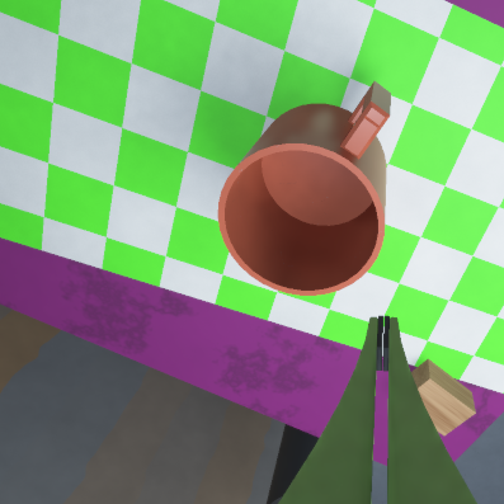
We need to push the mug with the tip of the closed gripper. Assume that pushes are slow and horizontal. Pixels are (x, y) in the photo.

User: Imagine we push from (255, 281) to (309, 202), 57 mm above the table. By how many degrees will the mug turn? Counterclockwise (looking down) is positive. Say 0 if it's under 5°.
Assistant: 0
